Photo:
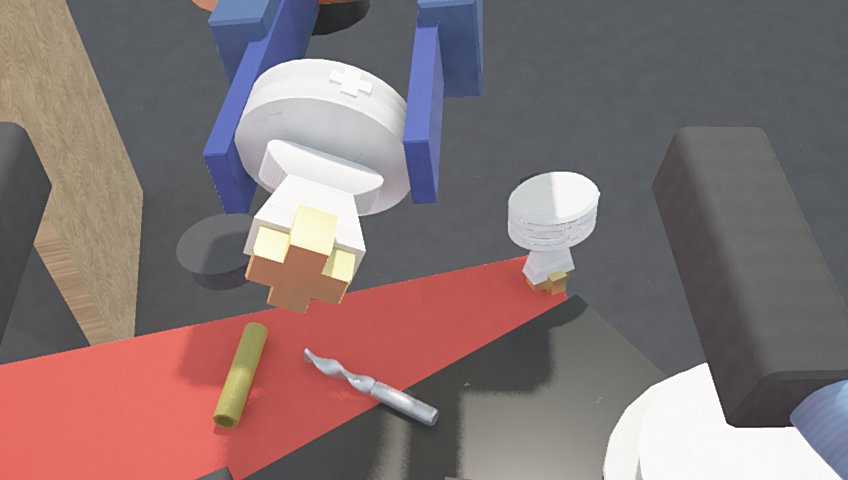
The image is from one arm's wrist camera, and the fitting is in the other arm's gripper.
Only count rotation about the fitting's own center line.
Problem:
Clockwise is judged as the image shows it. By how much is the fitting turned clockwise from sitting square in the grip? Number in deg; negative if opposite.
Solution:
28
